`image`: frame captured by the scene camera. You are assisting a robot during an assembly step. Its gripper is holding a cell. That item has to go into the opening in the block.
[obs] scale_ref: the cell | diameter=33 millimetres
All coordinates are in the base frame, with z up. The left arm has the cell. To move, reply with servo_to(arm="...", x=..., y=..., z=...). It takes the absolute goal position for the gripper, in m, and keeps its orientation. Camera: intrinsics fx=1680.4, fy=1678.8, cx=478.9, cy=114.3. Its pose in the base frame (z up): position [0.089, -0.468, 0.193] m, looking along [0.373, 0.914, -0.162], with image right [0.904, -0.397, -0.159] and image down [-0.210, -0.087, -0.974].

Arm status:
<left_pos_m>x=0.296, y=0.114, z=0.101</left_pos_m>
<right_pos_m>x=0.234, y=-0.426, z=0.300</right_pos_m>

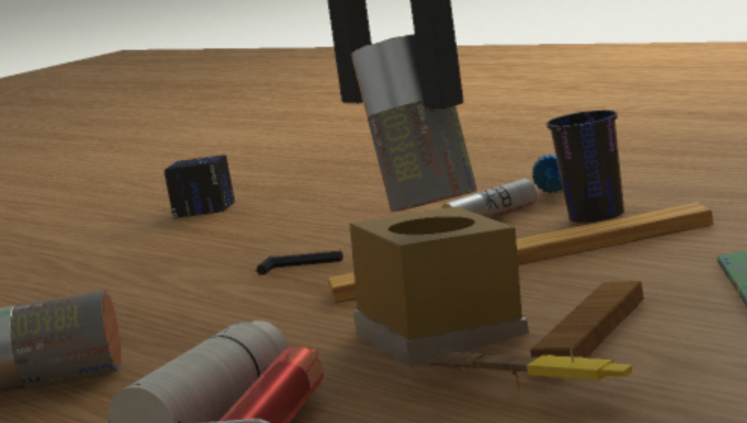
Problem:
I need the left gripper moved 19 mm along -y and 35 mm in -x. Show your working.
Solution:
Now at x=0.296, y=0.114, z=0.101
Move by x=-0.035, y=-0.019, z=0.000
x: 0.296 - 0.035 = 0.261
y: 0.114 - 0.019 = 0.095
z: 0.101 + 0.000 = 0.101
Final answer: servo_to(arm="left", x=0.261, y=0.095, z=0.101)
